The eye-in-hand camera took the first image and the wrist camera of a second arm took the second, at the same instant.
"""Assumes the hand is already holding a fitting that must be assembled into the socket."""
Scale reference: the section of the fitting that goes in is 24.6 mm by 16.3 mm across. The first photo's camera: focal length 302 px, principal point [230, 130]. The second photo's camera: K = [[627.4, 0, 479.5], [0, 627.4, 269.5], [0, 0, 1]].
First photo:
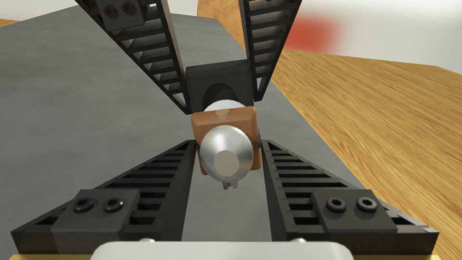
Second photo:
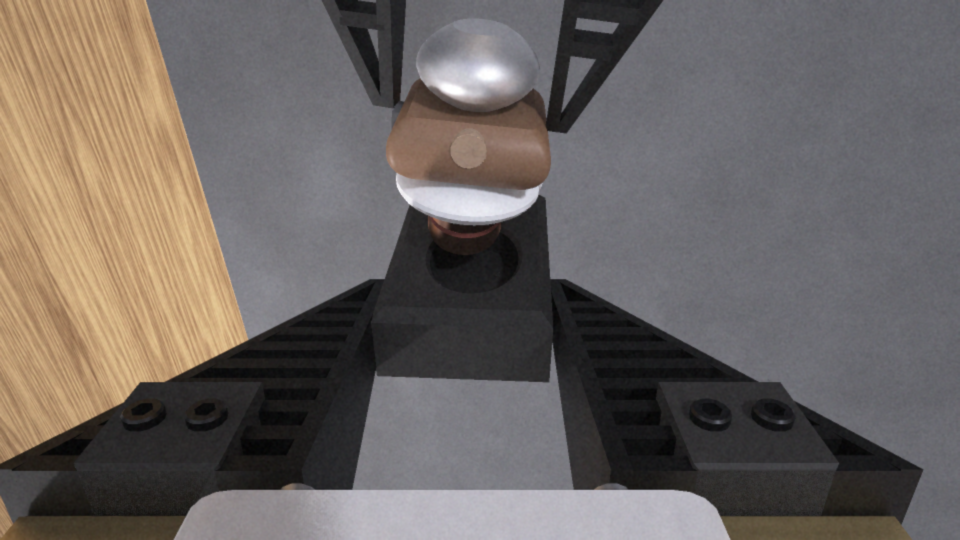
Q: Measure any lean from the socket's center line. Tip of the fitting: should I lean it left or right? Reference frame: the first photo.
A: Left.
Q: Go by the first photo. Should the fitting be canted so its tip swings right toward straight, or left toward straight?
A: Left
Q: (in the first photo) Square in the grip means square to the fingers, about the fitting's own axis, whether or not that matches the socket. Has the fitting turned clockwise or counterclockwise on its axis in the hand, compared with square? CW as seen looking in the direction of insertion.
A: counterclockwise
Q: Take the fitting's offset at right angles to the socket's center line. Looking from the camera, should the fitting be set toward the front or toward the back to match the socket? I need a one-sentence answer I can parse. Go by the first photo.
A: It should be set toward the front.
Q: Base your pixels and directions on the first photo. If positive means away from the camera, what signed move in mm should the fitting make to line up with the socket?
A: -8 mm
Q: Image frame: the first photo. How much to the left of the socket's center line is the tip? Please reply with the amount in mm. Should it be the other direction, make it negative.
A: -2
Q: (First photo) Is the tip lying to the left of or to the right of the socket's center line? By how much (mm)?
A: right, 2 mm
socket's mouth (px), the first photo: [221, 108]
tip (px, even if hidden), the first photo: [228, 122]
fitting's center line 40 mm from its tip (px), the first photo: [226, 159]
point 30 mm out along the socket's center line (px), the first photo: [225, 131]
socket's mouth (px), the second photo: [474, 254]
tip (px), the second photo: [464, 227]
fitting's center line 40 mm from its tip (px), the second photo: [480, 44]
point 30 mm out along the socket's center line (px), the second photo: [472, 120]
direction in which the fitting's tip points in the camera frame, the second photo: [-0.09, 0.83, 0.55]
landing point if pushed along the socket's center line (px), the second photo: [464, 235]
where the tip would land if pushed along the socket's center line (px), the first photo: [227, 121]
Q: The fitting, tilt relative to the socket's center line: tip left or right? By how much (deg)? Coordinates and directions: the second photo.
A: left, 6 degrees
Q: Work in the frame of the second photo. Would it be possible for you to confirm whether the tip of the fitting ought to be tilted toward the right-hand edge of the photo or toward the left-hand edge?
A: It ought to be tilted toward the right-hand edge.
